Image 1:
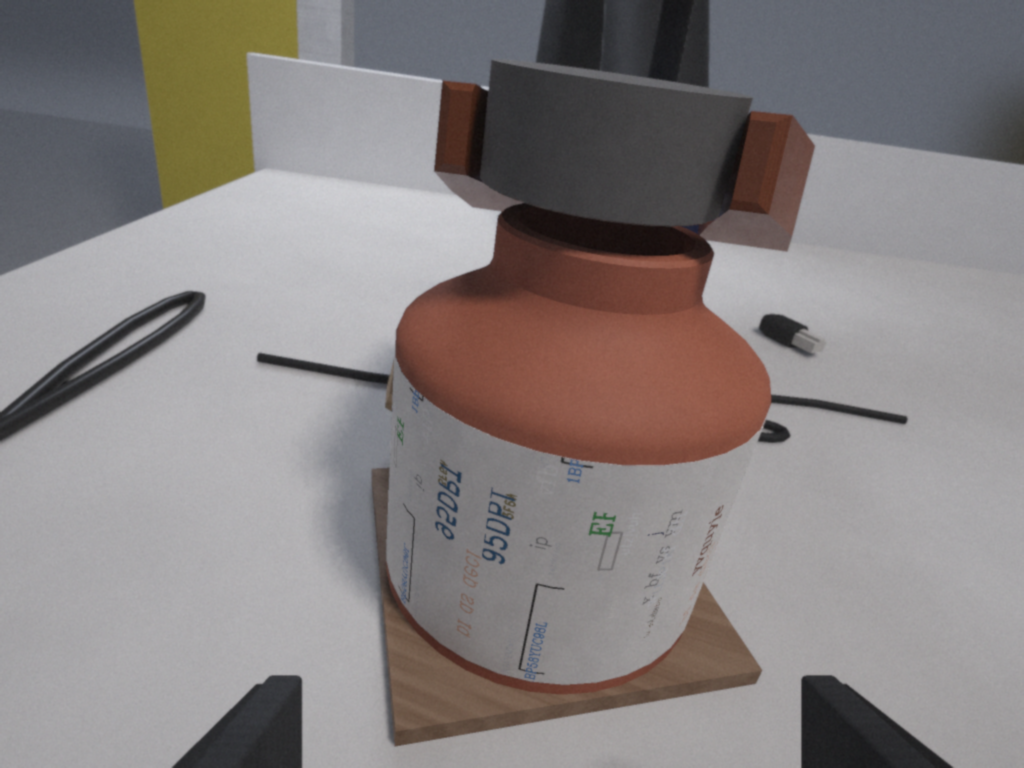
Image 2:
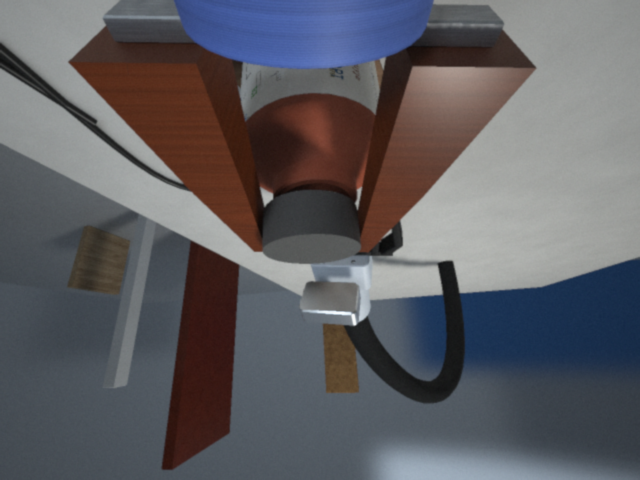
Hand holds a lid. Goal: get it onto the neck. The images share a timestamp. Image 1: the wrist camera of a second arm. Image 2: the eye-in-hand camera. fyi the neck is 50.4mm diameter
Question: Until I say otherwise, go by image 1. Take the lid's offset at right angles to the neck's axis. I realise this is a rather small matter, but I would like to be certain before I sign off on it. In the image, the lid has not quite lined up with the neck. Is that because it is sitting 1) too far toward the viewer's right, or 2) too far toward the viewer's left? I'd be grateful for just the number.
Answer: 2

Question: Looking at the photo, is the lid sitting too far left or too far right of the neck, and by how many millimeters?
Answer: Too far left, 3 mm

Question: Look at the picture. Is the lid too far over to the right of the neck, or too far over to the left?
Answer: left
